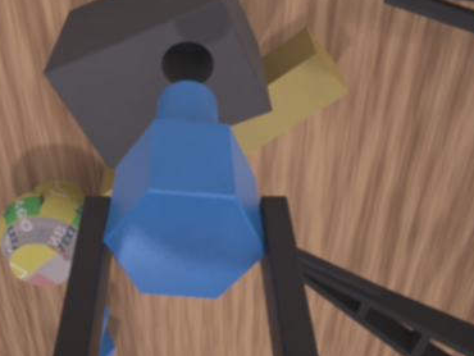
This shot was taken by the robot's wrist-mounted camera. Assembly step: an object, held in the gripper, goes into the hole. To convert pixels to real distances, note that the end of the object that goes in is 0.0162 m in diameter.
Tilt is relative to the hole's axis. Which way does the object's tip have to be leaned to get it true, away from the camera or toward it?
Toward
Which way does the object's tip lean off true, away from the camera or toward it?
Away
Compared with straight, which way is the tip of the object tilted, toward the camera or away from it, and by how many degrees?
Away from the camera, 2°
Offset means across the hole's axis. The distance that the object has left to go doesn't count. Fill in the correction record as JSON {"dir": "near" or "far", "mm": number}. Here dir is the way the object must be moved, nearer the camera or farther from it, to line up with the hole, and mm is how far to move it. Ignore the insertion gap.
{"dir": "far", "mm": 1}
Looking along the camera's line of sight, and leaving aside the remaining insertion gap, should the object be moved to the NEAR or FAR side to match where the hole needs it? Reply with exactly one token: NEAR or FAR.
FAR
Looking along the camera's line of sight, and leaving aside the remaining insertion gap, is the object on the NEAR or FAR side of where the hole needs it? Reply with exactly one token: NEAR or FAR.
NEAR
